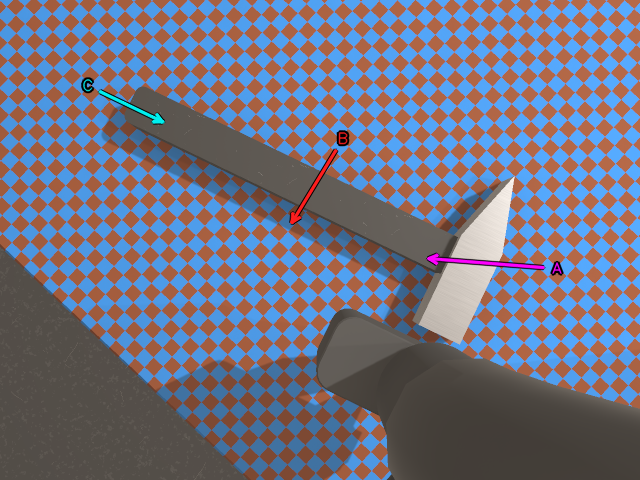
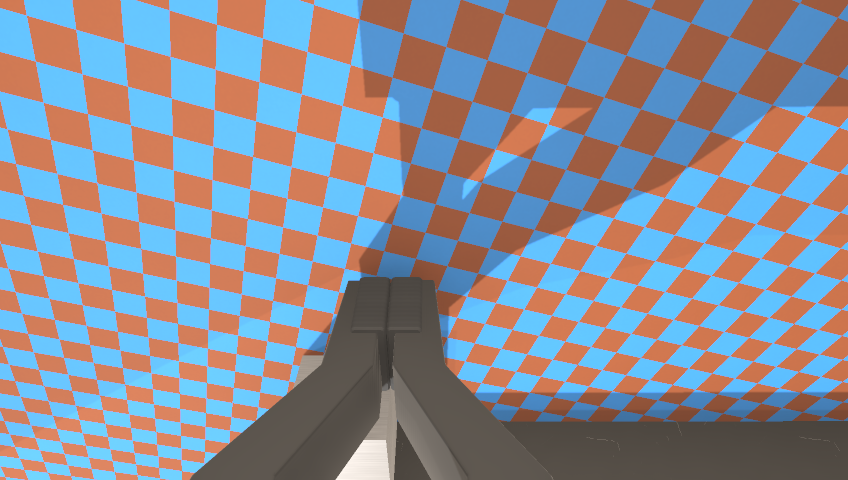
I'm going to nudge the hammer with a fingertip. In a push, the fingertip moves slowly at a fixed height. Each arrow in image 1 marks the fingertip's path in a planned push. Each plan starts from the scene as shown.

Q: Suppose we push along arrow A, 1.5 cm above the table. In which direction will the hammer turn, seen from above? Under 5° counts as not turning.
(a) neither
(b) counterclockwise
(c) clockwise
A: a

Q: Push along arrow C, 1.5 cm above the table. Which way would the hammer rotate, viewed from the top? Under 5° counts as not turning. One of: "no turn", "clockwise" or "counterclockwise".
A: no turn
